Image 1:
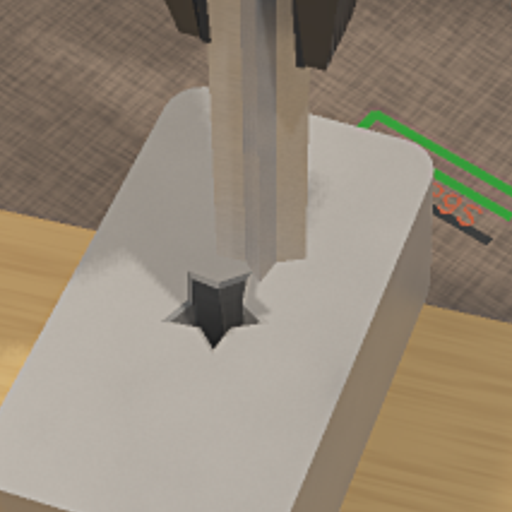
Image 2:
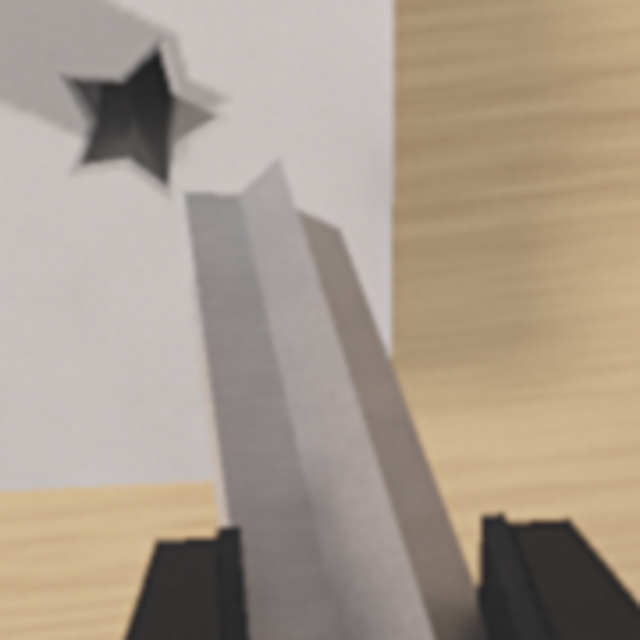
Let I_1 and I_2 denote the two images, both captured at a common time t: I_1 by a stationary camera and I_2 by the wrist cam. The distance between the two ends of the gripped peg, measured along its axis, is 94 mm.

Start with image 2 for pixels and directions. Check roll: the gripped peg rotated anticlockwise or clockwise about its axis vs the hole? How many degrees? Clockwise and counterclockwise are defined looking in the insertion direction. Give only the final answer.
0°
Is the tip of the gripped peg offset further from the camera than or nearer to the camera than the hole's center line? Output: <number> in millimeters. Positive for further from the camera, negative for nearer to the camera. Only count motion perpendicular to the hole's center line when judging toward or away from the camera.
2.1
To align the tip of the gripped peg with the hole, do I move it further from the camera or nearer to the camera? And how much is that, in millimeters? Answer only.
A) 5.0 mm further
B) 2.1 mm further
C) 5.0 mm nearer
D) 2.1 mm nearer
D
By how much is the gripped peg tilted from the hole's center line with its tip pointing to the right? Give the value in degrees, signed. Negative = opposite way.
-2
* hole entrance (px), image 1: (216, 307)
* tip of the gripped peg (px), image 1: (262, 245)
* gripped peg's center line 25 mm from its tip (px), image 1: (261, 172)
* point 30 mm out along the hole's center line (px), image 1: (206, 229)
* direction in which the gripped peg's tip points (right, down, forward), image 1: [-0.08, 0.60, 0.80]
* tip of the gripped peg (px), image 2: (255, 234)
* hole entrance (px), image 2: (139, 122)
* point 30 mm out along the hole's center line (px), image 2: (135, 211)
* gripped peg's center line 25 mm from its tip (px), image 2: (279, 334)
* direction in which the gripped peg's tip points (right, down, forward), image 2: [-0.07, -0.37, 0.93]
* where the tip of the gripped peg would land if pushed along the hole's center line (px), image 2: (241, 132)
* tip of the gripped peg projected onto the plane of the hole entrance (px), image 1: (269, 331)
